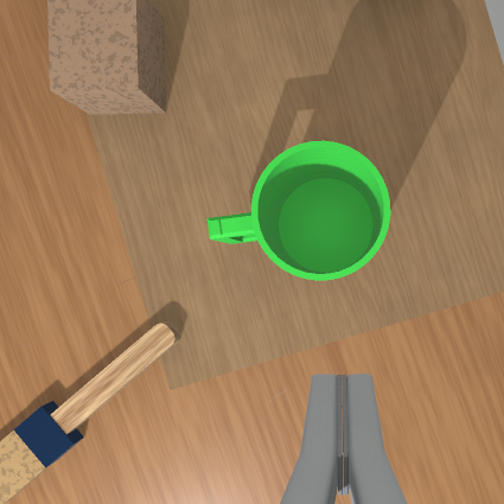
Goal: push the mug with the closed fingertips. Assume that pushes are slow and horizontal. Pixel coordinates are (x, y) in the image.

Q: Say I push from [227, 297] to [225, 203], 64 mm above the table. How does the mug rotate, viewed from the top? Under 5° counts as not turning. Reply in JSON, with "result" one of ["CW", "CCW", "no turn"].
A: {"result": "CW"}
